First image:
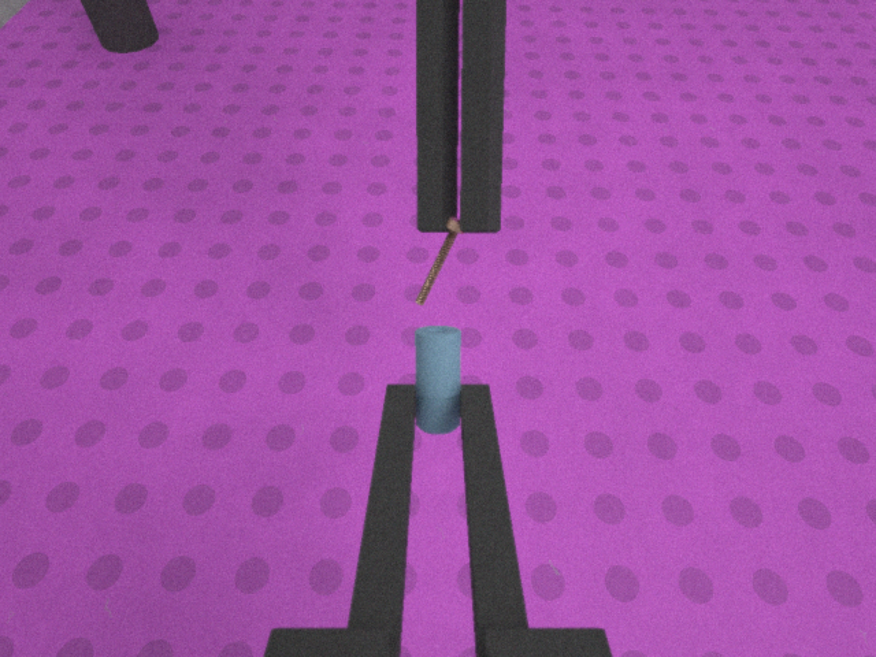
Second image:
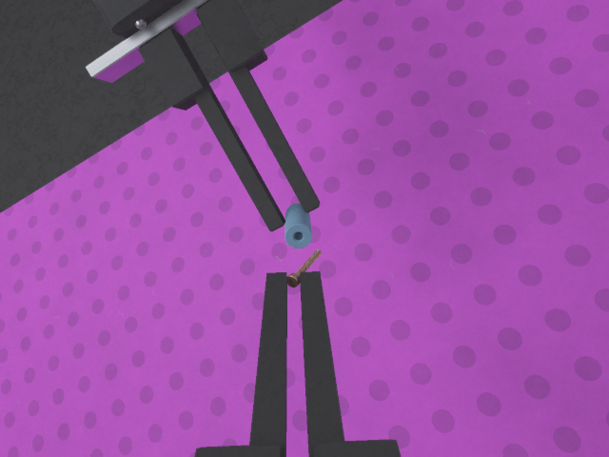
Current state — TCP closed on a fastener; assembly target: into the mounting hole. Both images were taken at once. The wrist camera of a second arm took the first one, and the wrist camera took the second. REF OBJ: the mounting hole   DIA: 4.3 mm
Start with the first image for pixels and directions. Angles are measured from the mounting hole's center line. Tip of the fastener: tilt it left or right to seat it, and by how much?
Right by 25°

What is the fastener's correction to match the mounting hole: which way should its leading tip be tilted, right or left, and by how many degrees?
Right, 25 degrees

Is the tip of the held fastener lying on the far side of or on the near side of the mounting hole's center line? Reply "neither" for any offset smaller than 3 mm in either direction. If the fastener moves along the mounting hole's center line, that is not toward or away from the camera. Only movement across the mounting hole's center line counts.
Far side

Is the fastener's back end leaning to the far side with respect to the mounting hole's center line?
No

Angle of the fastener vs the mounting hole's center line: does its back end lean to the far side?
No
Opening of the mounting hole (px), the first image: (438, 330)
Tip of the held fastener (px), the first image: (419, 303)
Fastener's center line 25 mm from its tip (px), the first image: (455, 228)
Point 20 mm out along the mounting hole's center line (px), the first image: (438, 259)
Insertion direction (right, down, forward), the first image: [0.00, 0.98, 0.21]
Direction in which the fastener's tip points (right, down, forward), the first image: [-0.42, 0.82, 0.38]
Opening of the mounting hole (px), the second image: (298, 236)
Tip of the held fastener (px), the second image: (318, 252)
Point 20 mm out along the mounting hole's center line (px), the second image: (299, 257)
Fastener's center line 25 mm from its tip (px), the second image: (294, 279)
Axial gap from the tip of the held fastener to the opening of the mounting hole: 6.2 mm
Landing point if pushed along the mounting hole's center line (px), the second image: (317, 246)
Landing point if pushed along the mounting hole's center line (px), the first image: (419, 323)
